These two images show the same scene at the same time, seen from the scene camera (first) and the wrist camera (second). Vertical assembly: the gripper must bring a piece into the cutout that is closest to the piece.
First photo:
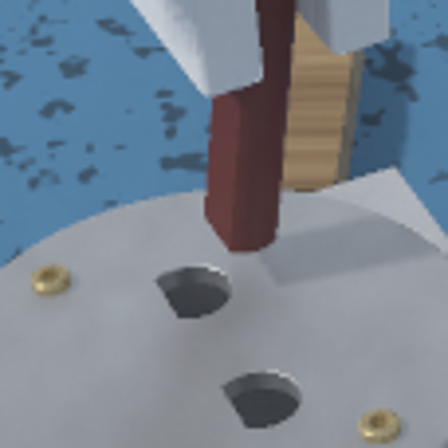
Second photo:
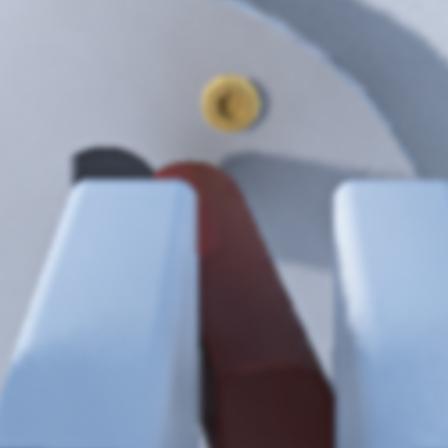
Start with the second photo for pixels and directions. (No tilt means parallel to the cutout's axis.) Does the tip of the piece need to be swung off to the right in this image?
Yes.
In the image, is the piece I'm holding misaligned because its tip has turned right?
No
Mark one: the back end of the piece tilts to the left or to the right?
right
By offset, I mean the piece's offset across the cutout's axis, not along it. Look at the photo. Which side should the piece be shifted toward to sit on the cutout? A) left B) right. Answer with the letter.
A
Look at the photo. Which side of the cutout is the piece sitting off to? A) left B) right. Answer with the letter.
B
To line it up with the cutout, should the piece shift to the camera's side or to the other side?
the other side
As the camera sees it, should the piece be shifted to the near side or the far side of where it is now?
the far side
